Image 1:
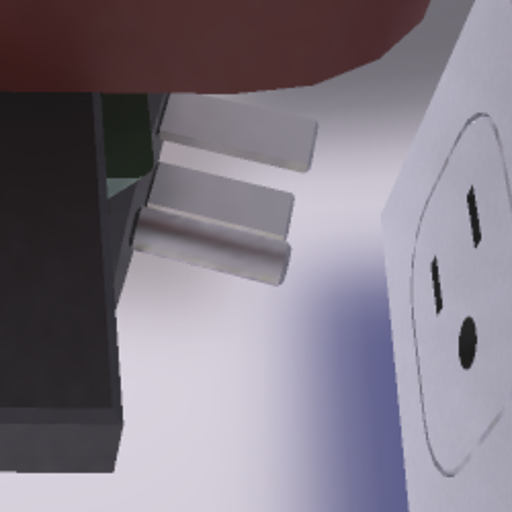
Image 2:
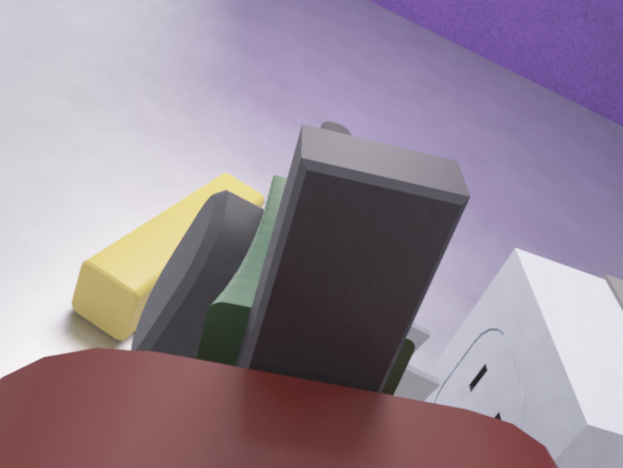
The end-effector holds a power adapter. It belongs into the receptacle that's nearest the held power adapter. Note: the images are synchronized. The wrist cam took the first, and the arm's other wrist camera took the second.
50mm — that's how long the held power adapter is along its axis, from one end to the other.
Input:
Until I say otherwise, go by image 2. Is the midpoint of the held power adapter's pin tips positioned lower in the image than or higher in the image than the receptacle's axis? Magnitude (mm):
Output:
Higher, 2.8 mm

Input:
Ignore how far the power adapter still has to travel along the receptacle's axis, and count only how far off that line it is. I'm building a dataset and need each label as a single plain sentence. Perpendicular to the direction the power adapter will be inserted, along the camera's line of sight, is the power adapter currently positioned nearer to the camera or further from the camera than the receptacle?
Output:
It is positioned nearer to the camera.

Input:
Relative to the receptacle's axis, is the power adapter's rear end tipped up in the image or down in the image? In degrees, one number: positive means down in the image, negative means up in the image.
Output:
-7.5

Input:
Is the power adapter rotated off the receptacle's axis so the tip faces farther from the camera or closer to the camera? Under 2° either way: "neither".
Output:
Farther

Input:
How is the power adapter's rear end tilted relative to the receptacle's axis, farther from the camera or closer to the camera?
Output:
Closer

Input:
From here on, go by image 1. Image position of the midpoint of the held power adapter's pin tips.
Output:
(295, 221)

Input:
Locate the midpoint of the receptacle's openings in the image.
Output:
(460, 293)

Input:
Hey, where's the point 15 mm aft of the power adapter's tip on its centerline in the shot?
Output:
(156, 187)

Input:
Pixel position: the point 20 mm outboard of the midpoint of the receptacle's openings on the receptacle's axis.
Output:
(263, 270)

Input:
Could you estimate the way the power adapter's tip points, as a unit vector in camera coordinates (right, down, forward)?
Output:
[0.95, 0.23, -0.20]

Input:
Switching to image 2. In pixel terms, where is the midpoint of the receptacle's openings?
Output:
(471, 417)

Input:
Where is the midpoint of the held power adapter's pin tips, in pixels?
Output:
(409, 384)

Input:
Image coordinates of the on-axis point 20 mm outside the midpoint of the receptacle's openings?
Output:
(381, 391)

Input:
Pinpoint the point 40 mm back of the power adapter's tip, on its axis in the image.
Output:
(223, 296)

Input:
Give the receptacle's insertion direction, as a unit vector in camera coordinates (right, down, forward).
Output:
[0.93, 0.31, 0.21]

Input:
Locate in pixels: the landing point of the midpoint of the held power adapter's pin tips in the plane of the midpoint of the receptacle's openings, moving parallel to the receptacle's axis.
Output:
(487, 407)

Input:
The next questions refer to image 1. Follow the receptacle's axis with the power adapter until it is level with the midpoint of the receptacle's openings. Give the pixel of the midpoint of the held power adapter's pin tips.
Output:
(459, 239)

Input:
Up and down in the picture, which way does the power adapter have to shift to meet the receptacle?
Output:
Down

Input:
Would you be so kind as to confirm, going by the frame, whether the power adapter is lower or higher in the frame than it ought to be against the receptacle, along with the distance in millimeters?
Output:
Higher, 5.5 mm
